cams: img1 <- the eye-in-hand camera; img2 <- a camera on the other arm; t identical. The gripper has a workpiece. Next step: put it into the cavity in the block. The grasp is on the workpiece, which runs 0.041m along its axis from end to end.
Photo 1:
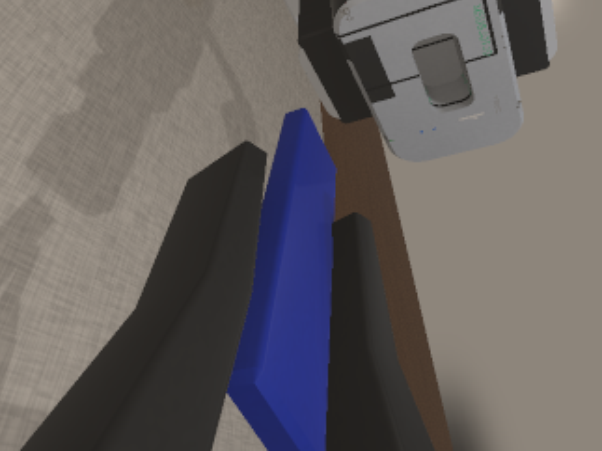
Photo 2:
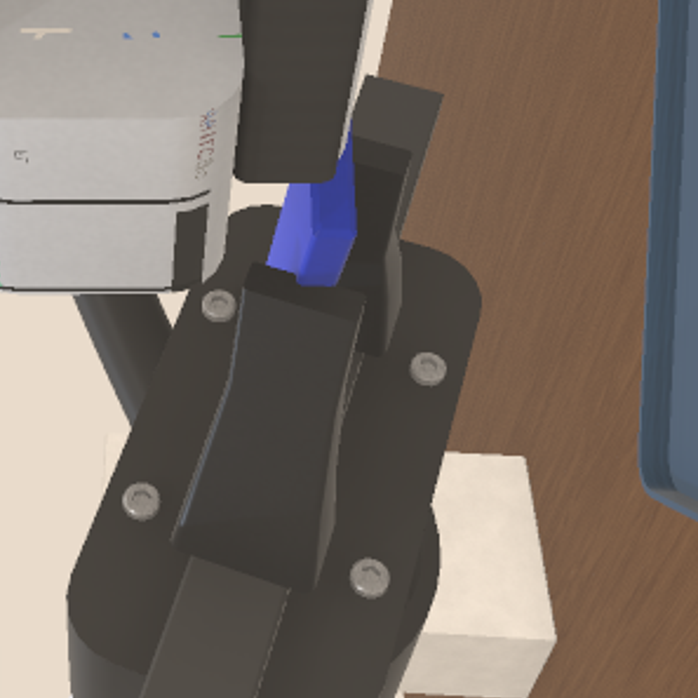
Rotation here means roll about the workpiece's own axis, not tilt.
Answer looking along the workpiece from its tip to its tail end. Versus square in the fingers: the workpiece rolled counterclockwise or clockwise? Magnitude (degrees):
counterclockwise, 20 degrees
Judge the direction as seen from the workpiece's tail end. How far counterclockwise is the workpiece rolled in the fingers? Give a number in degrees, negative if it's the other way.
-20
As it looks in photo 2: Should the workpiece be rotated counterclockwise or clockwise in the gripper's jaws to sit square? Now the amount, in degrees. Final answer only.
clockwise, 20 degrees
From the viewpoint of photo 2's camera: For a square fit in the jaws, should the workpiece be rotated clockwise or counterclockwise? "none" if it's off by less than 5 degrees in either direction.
clockwise
